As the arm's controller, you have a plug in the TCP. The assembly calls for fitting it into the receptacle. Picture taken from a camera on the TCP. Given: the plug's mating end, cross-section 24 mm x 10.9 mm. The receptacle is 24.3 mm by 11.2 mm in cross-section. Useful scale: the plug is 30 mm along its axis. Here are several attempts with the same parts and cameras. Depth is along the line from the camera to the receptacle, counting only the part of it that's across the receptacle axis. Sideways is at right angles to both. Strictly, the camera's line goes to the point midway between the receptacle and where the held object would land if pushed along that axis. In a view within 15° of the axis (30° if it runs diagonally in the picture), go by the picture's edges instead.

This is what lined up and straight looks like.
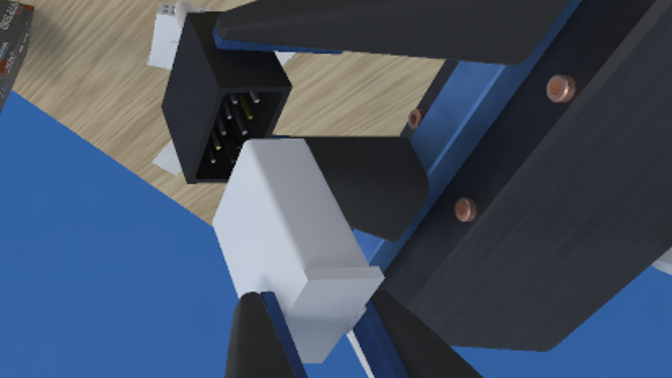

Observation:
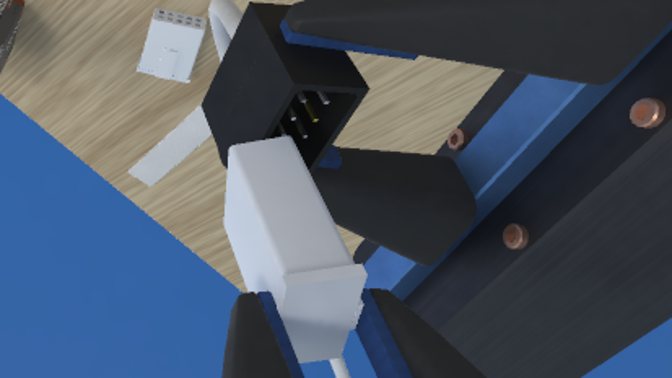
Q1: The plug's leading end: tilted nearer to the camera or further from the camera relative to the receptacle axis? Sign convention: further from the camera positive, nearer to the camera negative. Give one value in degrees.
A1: 0.0
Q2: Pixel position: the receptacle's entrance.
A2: (297,141)
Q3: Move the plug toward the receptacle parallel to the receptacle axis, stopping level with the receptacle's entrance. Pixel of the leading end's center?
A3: (250,172)

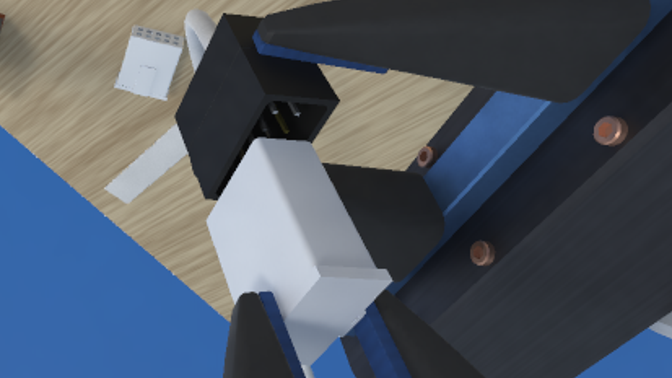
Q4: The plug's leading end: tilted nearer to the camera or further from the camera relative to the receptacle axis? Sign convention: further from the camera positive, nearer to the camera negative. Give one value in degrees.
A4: -0.6
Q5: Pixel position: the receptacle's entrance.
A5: (268,153)
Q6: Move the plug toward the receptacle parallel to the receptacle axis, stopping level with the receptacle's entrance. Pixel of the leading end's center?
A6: (253,178)

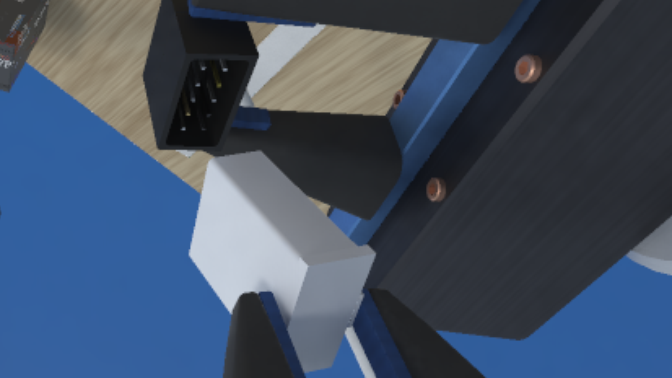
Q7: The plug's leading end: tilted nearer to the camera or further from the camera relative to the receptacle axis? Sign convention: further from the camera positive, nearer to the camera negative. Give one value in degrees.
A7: 6.7
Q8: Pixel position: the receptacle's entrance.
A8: (205,105)
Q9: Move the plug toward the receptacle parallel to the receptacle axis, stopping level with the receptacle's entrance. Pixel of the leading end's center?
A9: (203,130)

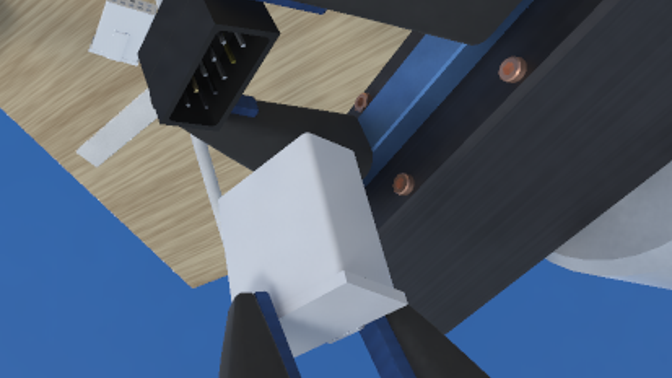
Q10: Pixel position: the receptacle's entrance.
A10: (216,81)
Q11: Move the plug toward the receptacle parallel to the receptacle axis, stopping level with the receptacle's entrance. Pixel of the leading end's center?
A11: (243,93)

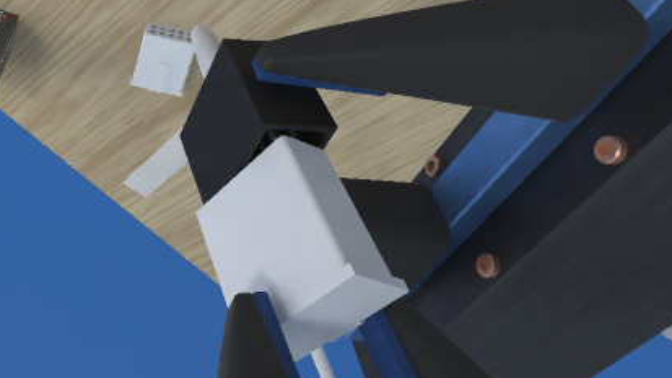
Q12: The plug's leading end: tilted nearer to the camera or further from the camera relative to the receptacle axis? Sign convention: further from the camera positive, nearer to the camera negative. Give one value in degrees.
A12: 0.0
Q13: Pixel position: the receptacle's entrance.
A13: (269,177)
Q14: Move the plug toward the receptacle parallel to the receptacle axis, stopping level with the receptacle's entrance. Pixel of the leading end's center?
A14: (257,182)

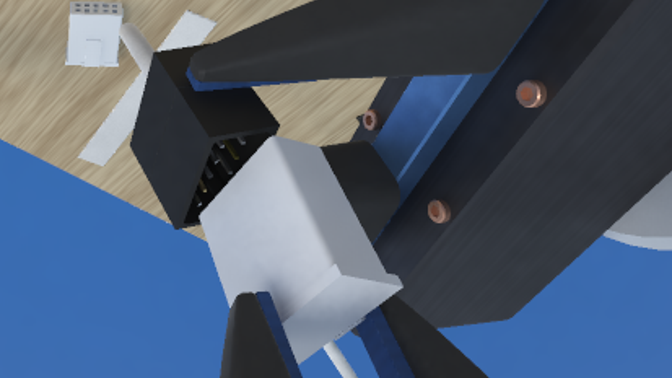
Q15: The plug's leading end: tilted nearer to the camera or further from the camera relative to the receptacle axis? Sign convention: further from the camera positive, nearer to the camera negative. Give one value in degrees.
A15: 7.5
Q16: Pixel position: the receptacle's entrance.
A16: (224,180)
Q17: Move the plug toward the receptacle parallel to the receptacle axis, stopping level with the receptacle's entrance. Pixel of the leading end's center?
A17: (249,172)

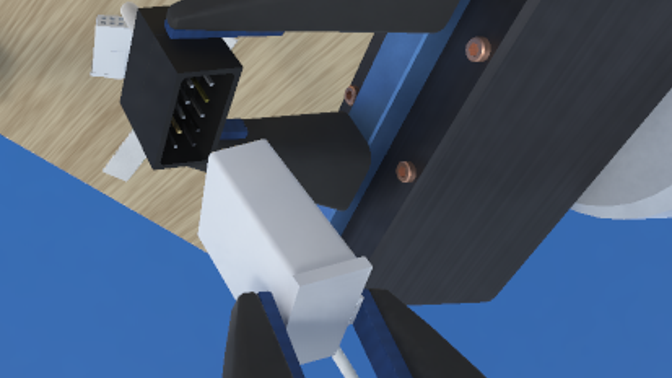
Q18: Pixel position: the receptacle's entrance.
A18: (195,121)
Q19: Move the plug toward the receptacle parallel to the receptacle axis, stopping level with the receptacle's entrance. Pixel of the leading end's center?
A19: (187,117)
